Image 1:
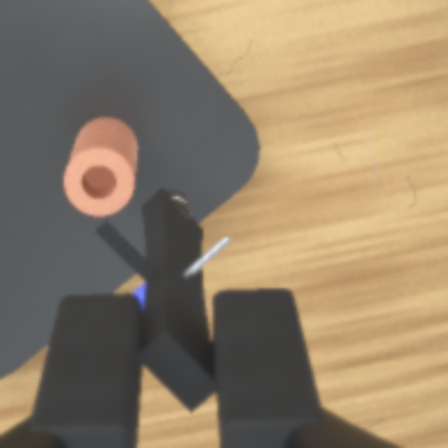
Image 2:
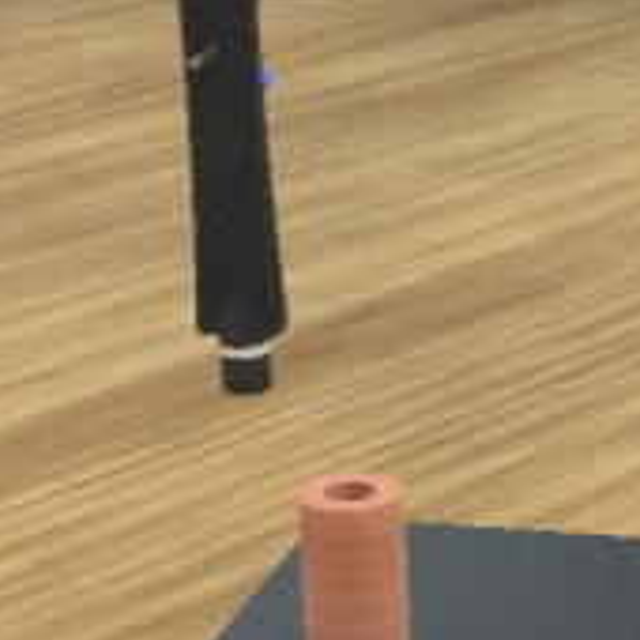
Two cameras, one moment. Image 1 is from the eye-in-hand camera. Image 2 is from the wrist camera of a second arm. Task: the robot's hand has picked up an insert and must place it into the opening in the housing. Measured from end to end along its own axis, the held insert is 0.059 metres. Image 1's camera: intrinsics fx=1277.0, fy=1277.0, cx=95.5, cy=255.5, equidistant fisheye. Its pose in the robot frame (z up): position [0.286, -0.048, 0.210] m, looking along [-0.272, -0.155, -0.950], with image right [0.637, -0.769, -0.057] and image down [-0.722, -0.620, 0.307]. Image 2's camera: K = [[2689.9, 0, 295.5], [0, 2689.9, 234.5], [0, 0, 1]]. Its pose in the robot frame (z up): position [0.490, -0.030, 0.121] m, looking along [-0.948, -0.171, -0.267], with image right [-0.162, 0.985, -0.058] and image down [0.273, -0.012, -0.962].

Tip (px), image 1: x=171, y=205
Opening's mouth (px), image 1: x=98, y=182
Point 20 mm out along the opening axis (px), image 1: x=90, y=219
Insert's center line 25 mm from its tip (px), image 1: x=174, y=261
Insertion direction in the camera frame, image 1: [0.06, -0.31, 0.95]
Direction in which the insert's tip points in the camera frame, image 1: [0.05, -0.31, 0.95]
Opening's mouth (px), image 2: x=349, y=491
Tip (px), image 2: x=247, y=387
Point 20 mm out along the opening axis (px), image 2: x=339, y=299
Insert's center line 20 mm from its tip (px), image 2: x=232, y=187
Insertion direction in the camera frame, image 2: [0.06, 0.96, 0.27]
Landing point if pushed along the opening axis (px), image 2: x=256, y=517
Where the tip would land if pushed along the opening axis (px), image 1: x=171, y=181
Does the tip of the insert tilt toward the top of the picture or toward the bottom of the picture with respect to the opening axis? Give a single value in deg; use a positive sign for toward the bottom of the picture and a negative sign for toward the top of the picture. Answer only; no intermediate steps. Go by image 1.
0
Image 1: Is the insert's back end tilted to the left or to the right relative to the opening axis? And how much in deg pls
1° right
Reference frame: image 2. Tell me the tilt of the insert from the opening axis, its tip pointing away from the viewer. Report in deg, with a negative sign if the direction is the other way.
0
